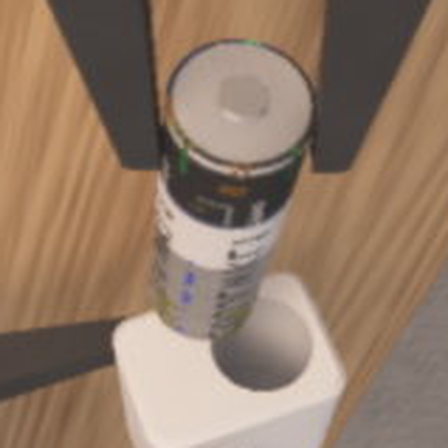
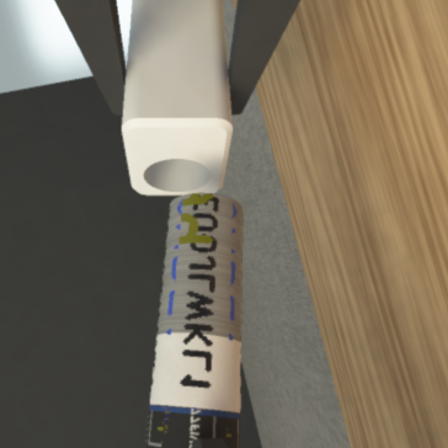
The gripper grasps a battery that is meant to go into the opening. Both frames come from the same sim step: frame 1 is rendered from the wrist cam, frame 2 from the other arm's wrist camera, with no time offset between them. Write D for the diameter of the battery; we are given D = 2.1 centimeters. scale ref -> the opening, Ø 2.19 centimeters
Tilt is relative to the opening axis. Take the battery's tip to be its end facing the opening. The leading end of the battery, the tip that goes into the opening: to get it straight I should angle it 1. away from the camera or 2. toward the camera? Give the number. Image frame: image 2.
1

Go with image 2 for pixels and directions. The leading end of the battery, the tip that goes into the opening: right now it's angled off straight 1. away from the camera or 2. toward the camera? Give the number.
2

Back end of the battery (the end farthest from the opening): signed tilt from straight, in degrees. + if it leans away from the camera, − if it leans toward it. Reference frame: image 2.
2°

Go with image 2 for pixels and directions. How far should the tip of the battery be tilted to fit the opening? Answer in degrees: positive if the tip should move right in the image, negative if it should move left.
-5°

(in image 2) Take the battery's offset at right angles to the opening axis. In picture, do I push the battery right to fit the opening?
No

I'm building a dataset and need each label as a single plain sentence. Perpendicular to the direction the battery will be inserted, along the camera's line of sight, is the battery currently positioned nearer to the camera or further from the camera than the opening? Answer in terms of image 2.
It is positioned nearer to the camera.

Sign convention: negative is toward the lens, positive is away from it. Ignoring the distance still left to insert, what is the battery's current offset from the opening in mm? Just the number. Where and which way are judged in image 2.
-10
